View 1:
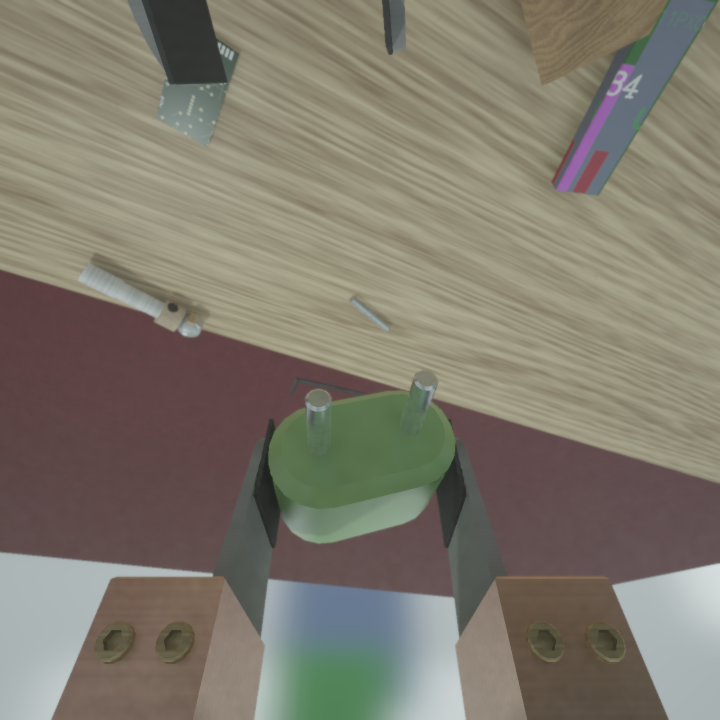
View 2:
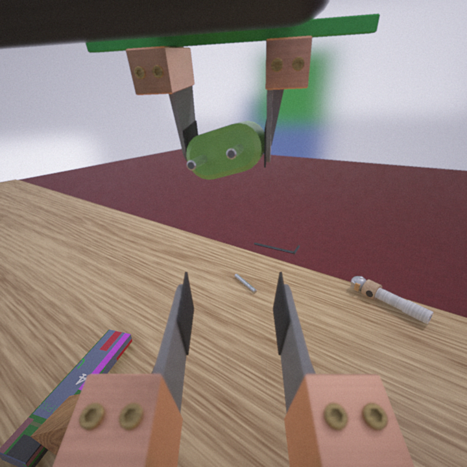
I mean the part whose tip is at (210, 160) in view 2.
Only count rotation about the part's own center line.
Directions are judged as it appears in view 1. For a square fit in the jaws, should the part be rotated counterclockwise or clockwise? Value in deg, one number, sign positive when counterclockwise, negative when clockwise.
-15
